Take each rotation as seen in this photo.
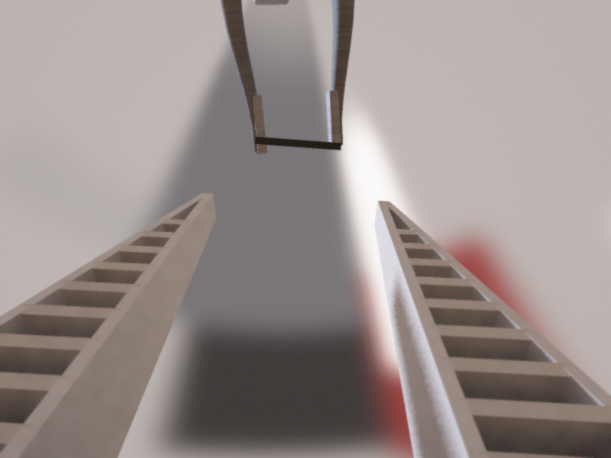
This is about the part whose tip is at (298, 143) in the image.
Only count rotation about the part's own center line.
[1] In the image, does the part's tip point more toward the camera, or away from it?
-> Toward
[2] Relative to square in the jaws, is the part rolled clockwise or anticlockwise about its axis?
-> Clockwise
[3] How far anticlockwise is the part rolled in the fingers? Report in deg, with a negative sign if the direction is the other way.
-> -8
